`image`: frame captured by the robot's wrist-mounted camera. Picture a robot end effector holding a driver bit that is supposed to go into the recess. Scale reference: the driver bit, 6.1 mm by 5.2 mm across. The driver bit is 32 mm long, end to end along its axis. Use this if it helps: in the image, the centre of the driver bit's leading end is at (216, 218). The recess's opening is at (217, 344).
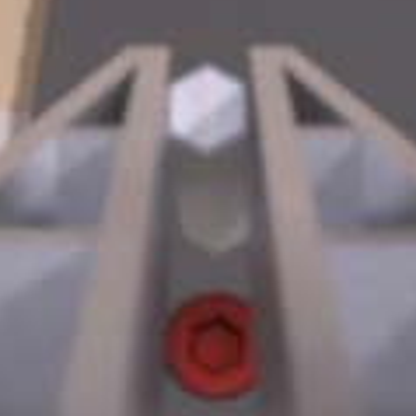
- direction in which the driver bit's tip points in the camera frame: [0.02, 0.38, 0.93]
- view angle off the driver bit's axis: 12°

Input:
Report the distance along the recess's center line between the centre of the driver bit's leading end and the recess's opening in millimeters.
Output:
Unclear when looking along the axis: about 67 to 91 mm. A look from the side would help.
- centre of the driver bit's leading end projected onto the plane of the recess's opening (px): (212, 338)
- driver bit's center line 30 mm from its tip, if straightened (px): (220, 134)

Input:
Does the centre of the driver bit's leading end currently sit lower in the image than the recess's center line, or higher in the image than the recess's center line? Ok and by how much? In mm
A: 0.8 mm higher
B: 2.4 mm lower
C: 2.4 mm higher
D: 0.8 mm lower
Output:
A

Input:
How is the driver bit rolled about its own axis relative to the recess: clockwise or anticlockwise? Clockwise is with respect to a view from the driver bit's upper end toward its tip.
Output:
anticlockwise
